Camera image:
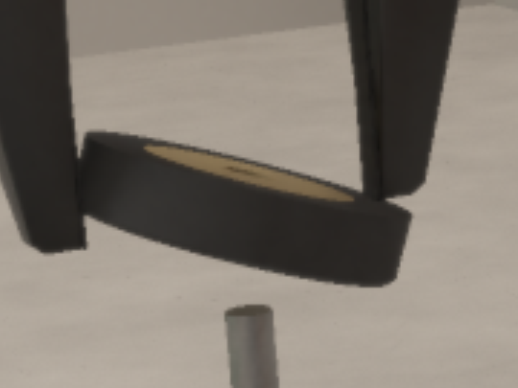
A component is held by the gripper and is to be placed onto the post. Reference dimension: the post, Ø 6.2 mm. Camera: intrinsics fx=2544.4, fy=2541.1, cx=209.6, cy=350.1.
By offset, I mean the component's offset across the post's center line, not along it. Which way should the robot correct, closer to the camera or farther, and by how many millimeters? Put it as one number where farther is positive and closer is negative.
-4.2 mm
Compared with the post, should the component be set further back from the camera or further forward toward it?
Further forward
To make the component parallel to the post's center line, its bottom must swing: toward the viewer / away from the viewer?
away
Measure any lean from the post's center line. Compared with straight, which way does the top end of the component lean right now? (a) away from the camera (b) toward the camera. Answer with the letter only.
a
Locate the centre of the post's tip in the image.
(248, 310)
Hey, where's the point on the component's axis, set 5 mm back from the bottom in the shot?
(241, 205)
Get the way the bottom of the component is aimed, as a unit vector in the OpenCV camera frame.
[-0.24, 0.96, 0.15]
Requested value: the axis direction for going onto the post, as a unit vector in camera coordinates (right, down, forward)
[0.09, 0.96, 0.25]
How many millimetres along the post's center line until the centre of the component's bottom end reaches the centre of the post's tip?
8.0 mm
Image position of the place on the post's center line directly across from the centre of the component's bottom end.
(243, 249)
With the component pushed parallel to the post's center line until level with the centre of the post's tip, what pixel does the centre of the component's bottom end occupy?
(237, 303)
